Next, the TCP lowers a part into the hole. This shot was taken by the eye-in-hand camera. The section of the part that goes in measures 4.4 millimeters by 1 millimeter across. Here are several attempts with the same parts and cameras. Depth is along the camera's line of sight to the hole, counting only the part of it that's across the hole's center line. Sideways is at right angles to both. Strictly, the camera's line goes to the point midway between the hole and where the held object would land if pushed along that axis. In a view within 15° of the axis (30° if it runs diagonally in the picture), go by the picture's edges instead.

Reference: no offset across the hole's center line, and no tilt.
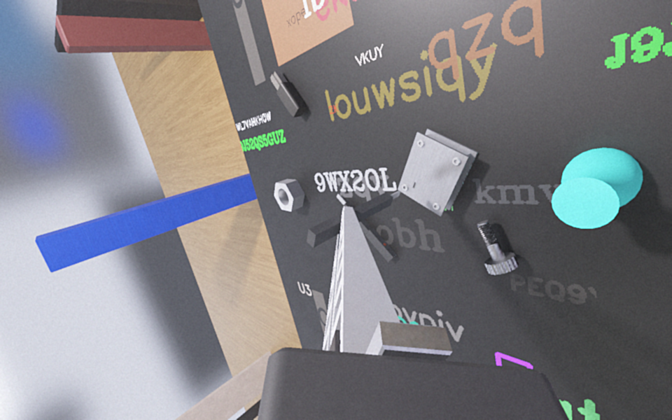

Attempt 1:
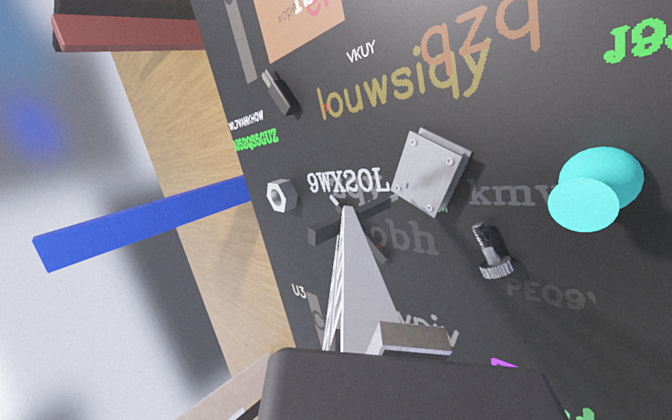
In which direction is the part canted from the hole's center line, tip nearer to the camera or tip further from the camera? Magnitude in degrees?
further, 3 degrees
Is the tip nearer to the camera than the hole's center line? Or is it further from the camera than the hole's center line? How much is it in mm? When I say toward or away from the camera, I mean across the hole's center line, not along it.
further, 4.4 mm
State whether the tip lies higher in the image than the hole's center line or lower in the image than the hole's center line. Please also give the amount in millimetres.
lower, 3.3 mm
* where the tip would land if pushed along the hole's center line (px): (405, 192)

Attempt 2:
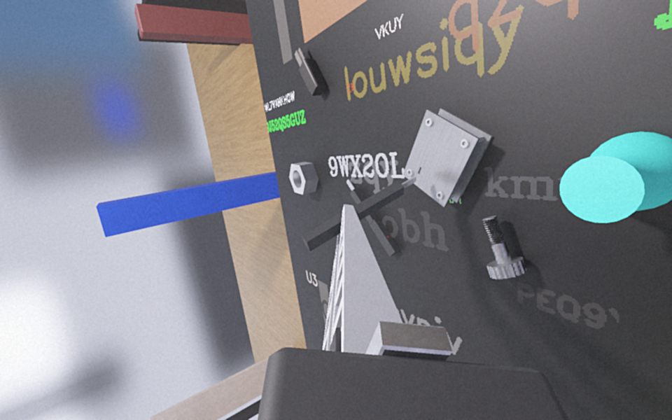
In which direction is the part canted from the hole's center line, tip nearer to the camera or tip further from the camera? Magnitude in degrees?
nearer, 15 degrees
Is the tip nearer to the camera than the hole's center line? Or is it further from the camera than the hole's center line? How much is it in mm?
nearer, 4.2 mm
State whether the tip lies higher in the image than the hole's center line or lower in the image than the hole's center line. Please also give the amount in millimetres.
lower, 4.4 mm
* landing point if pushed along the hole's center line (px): (426, 175)

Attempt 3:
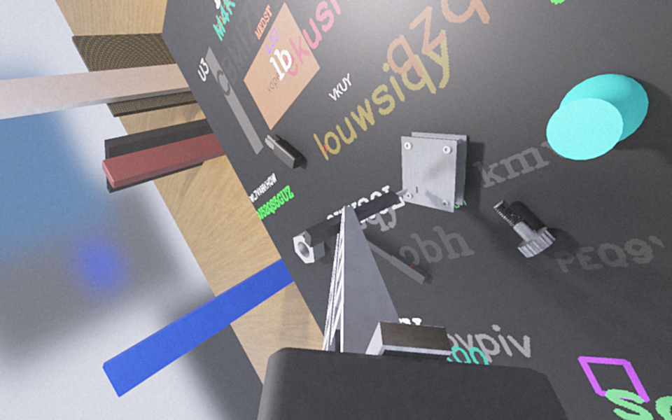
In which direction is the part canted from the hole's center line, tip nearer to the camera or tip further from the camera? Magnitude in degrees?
nearer, 7 degrees
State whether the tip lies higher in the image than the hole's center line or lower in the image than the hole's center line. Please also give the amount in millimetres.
higher, 3.2 mm
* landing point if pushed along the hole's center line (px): (415, 185)
